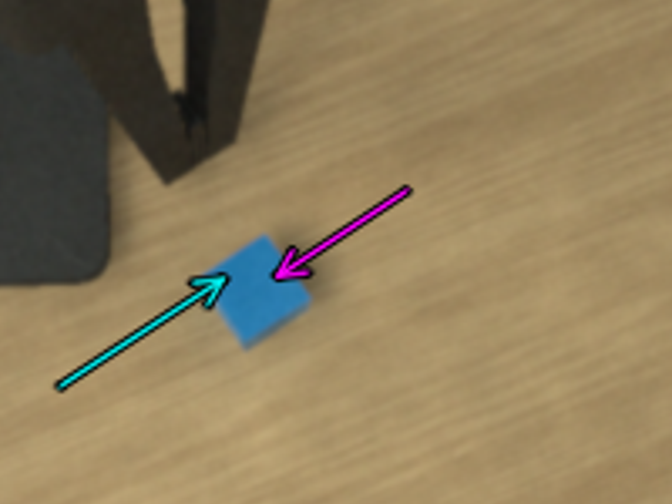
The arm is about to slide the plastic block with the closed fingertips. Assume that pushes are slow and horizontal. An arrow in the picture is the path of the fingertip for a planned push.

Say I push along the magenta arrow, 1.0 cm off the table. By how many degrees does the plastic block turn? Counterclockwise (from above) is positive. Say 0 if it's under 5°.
0
